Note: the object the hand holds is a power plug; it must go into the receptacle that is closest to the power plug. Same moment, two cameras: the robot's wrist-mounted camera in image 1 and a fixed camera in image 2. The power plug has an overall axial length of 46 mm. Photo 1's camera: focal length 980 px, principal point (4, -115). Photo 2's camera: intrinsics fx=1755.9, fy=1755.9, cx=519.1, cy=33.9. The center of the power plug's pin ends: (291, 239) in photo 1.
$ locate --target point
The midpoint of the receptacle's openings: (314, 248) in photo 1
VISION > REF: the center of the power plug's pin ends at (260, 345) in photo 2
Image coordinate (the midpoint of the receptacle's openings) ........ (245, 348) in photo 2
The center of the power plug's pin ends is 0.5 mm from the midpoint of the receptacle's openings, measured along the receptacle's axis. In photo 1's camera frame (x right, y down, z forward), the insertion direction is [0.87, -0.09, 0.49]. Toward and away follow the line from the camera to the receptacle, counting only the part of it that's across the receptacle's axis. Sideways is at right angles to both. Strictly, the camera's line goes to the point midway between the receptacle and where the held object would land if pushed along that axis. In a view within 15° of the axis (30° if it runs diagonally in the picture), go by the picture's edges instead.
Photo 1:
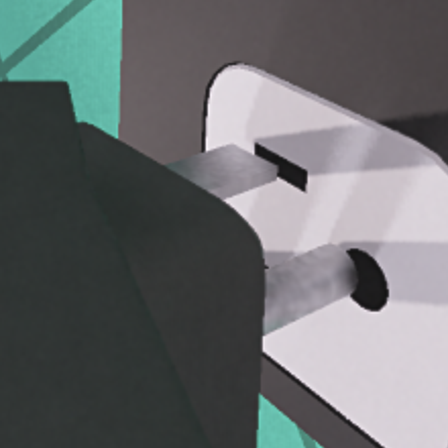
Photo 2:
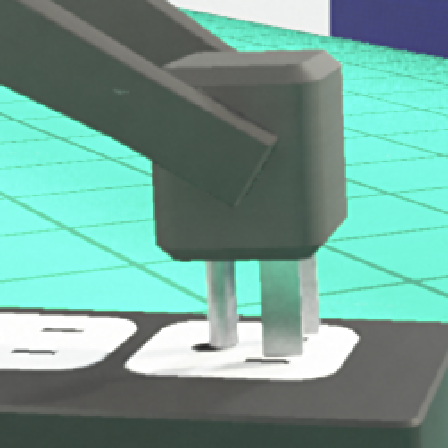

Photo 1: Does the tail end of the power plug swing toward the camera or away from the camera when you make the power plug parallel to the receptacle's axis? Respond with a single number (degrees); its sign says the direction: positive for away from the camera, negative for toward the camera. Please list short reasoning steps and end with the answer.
If it were straight, the power plug would be seen about 50° from end-on
It's seen about 48° from end-on
Its tail end leans 50 - 48 = 2° toward the camera, so its tip points away from the camera
Answer: 2
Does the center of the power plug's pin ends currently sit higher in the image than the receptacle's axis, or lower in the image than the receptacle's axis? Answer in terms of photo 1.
Higher
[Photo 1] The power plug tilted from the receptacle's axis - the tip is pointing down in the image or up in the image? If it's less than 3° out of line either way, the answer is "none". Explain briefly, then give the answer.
Tip at (291, 239)
10 mm back along its center line: (219, 270)
If it were straight, that would be at (215, 267)
The difference has a component of 3.3 px down in the image
At about 11.57 px/mm, that's 3.3 / 11.57 = 0.3 mm
Its tail end leans asin(0.3 / 10) = 2° that way, so its tip points up in the image
Answer: none
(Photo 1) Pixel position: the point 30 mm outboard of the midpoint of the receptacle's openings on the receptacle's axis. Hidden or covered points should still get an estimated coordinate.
(56, 347)
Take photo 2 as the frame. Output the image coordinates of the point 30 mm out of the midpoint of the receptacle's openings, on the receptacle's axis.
(244, 161)
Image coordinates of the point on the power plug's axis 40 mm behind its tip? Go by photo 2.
(248, 95)
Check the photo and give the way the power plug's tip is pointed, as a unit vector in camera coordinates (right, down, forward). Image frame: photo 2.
[0.03, 0.99, 0.10]
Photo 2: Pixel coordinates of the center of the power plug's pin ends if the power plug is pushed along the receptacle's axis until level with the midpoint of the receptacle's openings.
(260, 348)
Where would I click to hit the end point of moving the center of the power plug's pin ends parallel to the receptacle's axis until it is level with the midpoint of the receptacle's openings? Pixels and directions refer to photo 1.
(295, 238)
